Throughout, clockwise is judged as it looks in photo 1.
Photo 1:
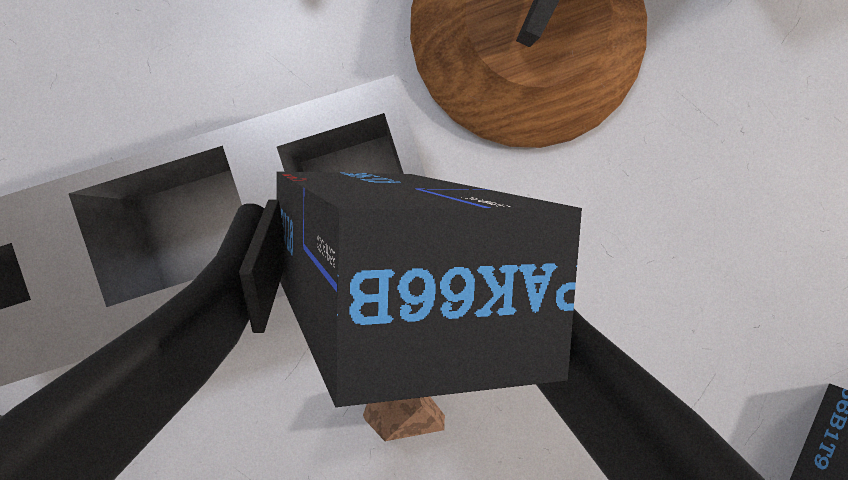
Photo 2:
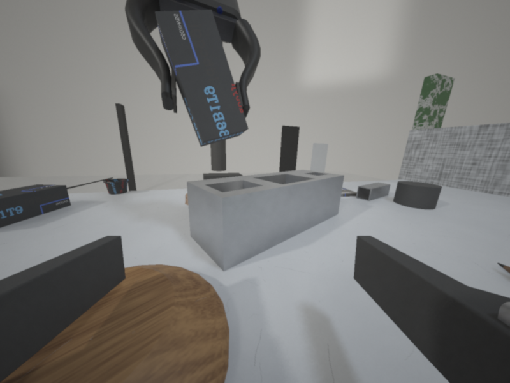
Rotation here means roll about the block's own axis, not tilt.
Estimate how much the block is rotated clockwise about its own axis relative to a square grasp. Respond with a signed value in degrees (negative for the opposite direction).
1.7
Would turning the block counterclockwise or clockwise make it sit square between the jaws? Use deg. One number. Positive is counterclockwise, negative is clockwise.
1.7
